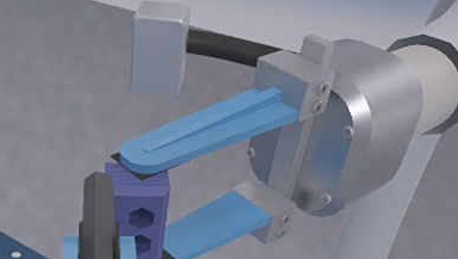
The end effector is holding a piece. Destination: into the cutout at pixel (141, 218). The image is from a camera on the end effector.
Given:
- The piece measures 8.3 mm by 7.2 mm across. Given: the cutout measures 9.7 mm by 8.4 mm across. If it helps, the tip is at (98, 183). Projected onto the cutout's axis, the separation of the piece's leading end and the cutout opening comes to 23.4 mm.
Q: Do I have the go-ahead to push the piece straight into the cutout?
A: Not yet. Twist the piece 13 deg clockwise, as seen from its tail end. Shift the piece 12.2 mm right and 32.3 mm farther from the camera. Then push it straight in.
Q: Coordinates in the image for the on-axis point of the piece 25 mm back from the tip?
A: (98, 245)
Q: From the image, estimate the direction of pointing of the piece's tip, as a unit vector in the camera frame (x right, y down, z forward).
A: [-0.03, -0.62, 0.79]
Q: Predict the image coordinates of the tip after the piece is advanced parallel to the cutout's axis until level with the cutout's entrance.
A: (98, 137)
